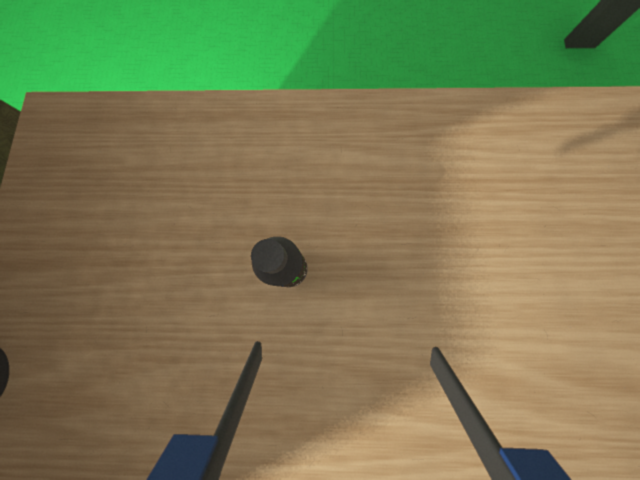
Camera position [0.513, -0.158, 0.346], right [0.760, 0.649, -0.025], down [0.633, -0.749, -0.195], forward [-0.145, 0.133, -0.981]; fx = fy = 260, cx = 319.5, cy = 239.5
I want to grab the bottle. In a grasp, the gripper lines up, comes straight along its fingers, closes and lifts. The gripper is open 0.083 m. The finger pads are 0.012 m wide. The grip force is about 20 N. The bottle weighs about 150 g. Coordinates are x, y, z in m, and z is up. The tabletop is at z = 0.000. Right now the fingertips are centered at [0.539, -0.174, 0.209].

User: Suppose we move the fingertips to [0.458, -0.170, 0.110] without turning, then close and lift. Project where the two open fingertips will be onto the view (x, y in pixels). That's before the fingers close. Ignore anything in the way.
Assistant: [226, 261] and [316, 262]

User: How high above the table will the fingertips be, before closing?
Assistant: 0.110 m

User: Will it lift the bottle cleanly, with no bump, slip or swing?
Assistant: Yes.

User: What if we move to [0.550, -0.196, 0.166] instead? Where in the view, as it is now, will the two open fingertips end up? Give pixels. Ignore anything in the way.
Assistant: [267, 374] and [398, 379]

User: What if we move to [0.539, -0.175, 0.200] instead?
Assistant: [264, 348] and [421, 352]
